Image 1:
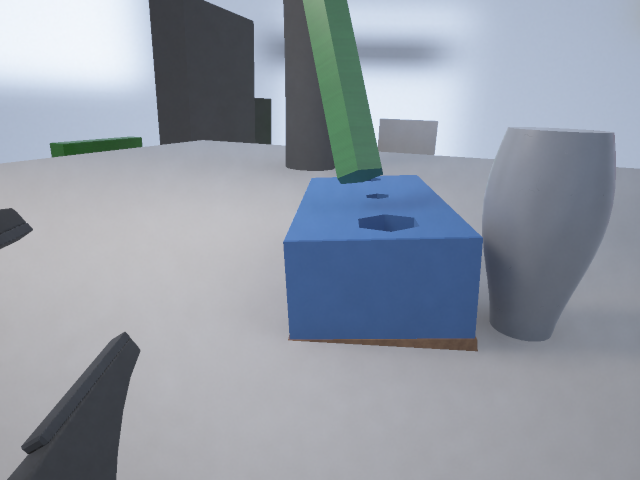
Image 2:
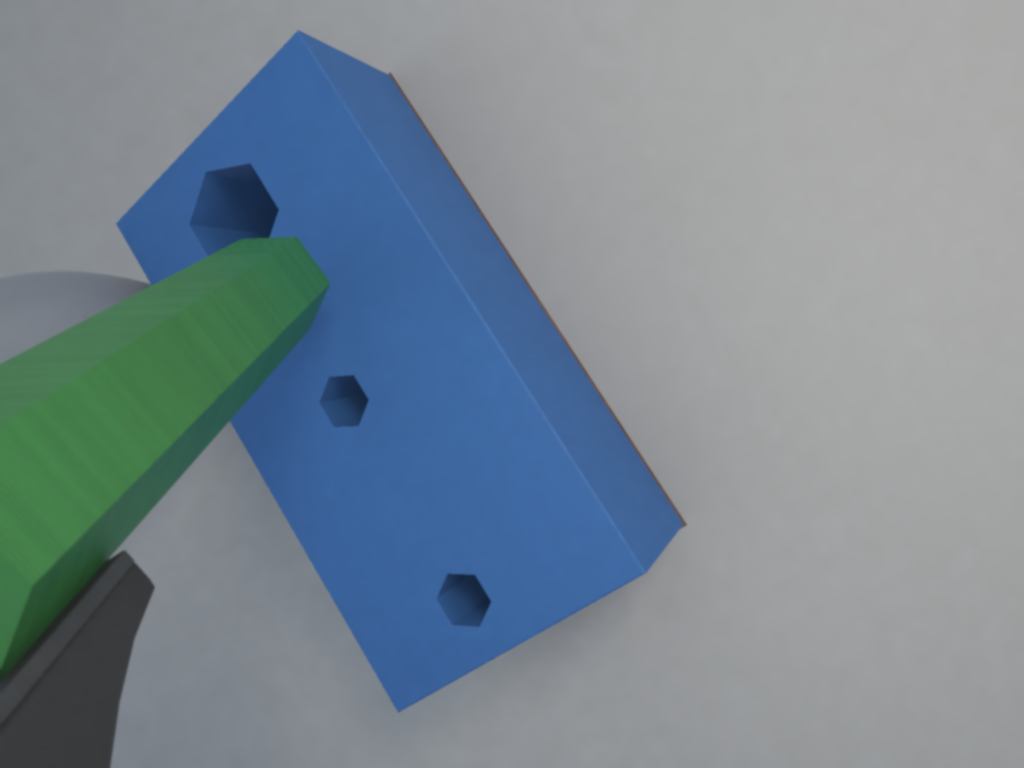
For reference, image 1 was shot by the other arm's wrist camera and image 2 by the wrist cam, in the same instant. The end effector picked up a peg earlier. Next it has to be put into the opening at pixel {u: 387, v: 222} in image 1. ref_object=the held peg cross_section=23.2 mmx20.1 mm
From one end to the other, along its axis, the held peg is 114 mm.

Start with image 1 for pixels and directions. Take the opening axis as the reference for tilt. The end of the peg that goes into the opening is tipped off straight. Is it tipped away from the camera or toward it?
toward
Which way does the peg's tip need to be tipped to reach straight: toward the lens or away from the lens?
Away from the lens, by 23.6°.
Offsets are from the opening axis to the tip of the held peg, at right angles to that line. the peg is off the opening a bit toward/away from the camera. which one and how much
away, 26.2 mm
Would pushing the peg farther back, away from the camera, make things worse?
Yes
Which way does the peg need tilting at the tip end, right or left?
Left
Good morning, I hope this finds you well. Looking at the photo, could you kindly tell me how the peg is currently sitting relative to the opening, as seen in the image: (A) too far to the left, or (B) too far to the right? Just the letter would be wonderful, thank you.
A
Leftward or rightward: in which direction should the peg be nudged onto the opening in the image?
Rightward
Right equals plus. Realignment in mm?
11.3 mm
